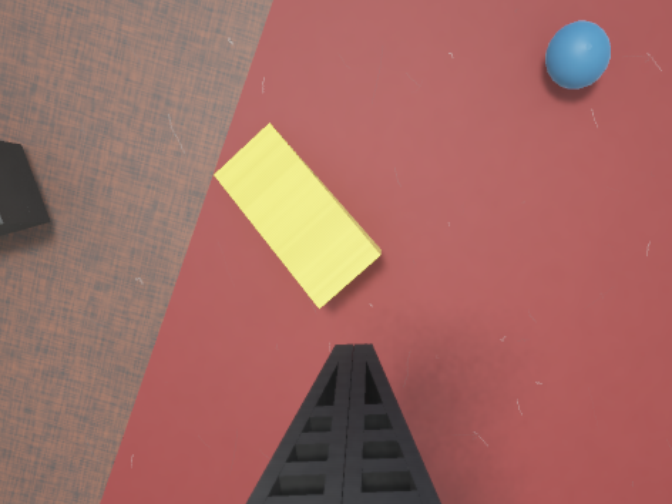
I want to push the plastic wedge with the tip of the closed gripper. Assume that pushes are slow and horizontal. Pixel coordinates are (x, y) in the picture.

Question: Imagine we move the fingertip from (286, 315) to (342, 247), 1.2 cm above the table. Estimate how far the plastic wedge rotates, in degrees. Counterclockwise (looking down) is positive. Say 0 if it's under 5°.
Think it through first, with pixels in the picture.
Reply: In the picture, it goes mostly up.
The center of mass is at (312, 231).
The push's line passes right of the center of mass.
Pushing up, right of the center of mass, turns it counterclockwise.
Answer: 31
